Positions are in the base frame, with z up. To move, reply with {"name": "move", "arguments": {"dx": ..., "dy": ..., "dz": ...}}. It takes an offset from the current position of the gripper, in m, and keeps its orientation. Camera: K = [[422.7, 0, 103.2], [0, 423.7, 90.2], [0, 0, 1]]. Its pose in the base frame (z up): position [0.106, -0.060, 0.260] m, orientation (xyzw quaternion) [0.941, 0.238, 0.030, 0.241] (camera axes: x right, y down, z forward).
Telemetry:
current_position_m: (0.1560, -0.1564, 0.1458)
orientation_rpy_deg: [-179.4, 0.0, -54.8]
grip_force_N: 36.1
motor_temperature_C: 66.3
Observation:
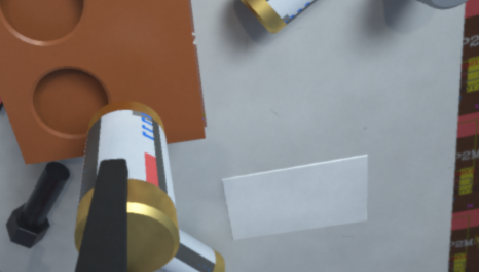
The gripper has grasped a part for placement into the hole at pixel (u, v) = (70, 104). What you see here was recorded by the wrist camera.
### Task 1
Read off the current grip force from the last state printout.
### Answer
36.1 N
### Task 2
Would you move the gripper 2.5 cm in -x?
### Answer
{"name": "move", "arguments": {"dx": -0.0250, "dy": 0.0000, "dz": 0.0000}}
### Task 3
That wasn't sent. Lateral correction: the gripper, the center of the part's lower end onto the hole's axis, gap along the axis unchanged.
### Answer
{"name": "move", "arguments": {"dx": -0.0247, "dy": -0.0164, "dz": 0.0000}}
